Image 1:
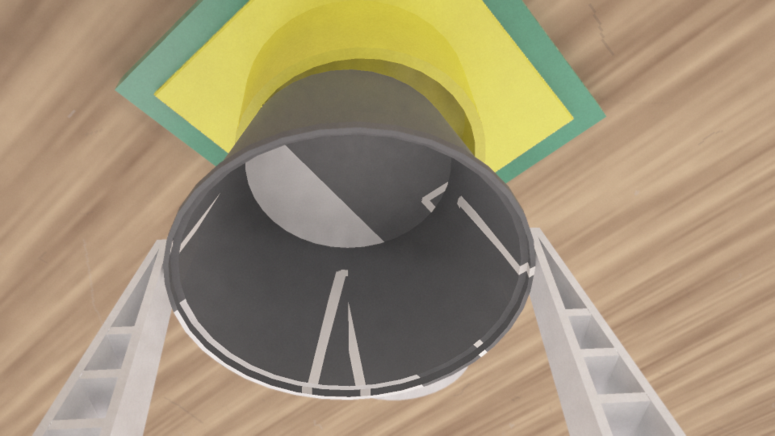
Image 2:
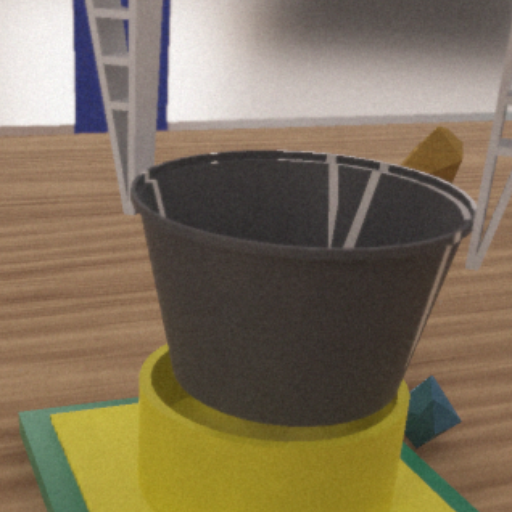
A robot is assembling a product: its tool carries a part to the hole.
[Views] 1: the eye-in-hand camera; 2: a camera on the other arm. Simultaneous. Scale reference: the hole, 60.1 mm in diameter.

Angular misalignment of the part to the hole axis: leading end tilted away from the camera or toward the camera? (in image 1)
Away
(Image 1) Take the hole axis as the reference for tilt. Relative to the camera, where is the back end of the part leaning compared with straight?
Toward the camera
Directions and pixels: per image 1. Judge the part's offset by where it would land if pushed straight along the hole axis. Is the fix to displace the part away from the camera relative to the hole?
Yes
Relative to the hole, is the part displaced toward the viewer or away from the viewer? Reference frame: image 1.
Toward the viewer
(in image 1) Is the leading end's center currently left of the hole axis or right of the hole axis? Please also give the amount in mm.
3.2 mm left
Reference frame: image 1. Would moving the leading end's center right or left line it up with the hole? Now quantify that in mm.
3.2 mm right
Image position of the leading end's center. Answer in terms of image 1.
(349, 167)
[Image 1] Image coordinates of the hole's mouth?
(361, 164)
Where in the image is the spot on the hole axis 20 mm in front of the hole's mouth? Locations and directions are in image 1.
(364, 212)
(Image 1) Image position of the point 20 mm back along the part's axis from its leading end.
(350, 216)
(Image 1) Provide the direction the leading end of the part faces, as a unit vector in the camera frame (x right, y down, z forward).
[-0.06, -0.62, 0.78]
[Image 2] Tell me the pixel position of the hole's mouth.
(273, 379)
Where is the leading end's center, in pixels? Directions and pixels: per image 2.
(285, 368)
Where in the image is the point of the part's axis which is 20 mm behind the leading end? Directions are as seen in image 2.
(292, 291)
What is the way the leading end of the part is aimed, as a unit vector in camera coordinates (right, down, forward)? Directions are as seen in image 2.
[-0.04, 0.88, 0.47]
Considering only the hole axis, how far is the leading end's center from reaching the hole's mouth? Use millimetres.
4.7 mm
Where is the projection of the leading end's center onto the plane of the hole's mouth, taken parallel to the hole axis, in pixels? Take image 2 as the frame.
(283, 386)
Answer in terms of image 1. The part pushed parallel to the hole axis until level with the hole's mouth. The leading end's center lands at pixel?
(348, 157)
